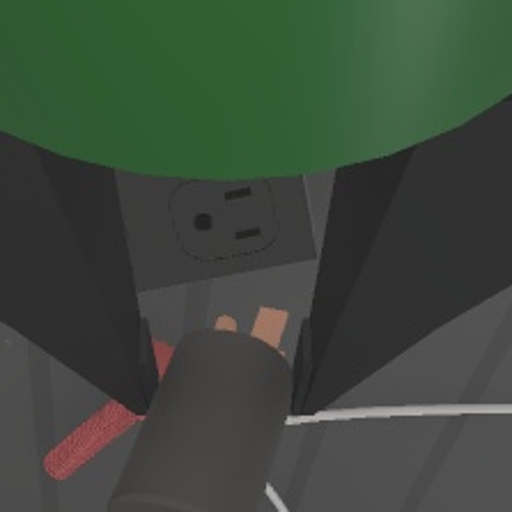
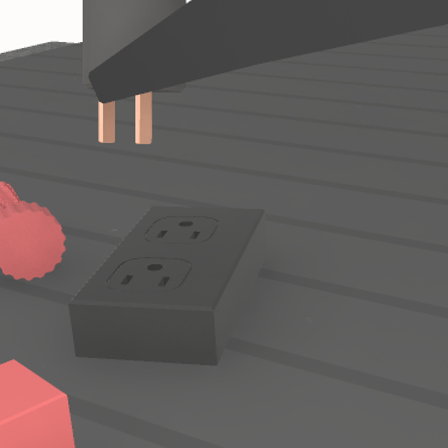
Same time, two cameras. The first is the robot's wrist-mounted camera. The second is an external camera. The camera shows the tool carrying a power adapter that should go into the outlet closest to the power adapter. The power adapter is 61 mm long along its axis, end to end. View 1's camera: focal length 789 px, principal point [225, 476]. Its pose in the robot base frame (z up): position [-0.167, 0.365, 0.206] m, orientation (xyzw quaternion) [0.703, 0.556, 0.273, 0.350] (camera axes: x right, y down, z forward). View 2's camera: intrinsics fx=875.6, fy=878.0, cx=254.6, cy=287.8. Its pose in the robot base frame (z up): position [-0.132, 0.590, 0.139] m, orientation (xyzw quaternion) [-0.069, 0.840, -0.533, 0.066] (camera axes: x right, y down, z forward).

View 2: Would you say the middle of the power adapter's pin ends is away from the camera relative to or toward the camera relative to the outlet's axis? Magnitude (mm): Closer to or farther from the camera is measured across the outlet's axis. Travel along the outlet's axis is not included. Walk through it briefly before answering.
View 2: tip at [133, 143], outlet at [149, 274]
View 1: tip at [251, 326], outlet at [224, 217]
Let g be the gap along the axis, d the offset away from view 2's camera, and s the offset to the right in view 2
s ≈ -1.0 mm
In view 2 it looks 40.1 mm out along the axis: 0.92 g + 0.4 d = 40.1
In view 1 it looks 6.8 mm across the axis (right is positive): -0.84 d - 0.55 s = 6.8
Solving: g = 46.8 mm, d = -7.4 mm
Answer: toward, 7.4 mm
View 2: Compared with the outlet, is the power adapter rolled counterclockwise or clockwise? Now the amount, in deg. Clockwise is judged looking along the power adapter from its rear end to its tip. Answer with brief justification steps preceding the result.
Across its tip, its midline runs from [114, 142] to [154, 144]
Matched to the outlet, that would run from [111, 142] to [156, 144]
So it's rolled about 13° clockwise
Answer: clockwise, 13 deg
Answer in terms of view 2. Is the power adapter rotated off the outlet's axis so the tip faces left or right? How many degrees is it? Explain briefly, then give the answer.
Tip at [133, 143]
30 mm back along its center line: [134, 41]
If it were straight, that would be at [124, 42]
The difference has a component of 10.7 px right
At about 3.42 px/mm, that's 10.7 / 3.42 = 3.1 mm
Its rear end leans asin(3.1 / 30) = 6° that way, so its tip points left
Answer: left, 6 deg
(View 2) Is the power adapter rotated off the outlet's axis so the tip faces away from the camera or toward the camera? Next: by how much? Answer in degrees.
toward, 14 deg
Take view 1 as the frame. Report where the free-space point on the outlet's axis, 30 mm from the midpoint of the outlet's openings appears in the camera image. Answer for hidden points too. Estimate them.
[223, 289]
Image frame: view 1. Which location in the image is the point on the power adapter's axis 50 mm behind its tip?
[189, 500]
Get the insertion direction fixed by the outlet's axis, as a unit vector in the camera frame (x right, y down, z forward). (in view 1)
[0.01, -0.80, 0.61]
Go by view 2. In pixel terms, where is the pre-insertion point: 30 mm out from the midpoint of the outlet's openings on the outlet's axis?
[141, 188]
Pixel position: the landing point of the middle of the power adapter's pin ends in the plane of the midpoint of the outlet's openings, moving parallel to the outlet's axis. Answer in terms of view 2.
[147, 283]
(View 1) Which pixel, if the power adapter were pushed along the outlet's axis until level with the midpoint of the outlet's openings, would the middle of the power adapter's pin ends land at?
[249, 207]
